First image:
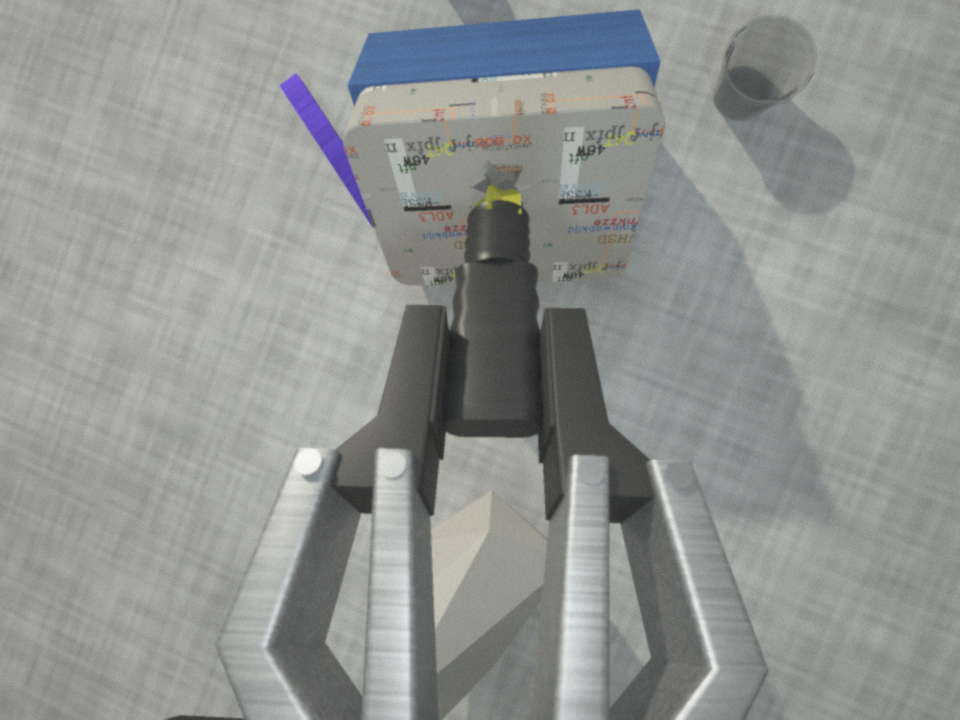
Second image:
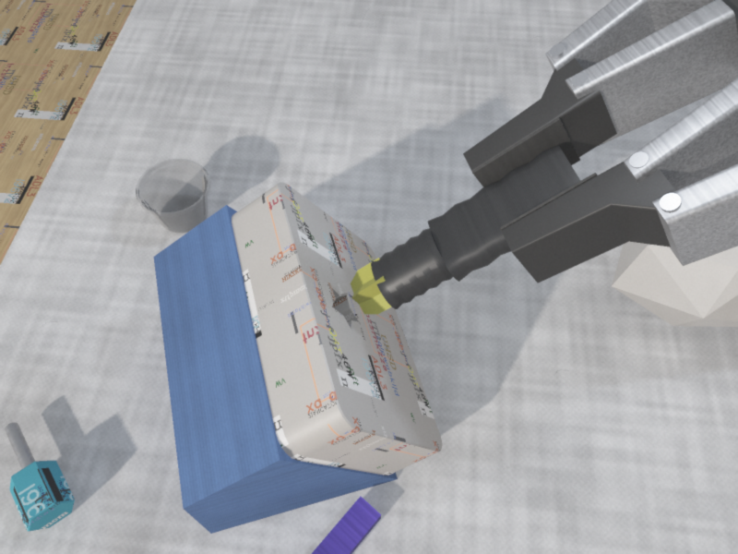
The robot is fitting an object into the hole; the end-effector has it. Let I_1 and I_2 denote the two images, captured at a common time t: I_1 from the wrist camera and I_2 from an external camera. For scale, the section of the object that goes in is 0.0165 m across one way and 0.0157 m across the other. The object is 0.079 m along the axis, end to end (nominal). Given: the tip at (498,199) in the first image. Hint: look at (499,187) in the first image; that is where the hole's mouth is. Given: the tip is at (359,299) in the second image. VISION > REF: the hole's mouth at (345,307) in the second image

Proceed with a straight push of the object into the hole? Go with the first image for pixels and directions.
Yes. It's lined up and straight, so guide it straight in.
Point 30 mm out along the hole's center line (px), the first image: (497,252)
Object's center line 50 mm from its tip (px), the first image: (494,325)
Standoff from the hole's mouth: 5.9 mm
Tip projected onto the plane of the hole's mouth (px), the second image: (345,307)
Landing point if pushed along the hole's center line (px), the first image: (499,187)
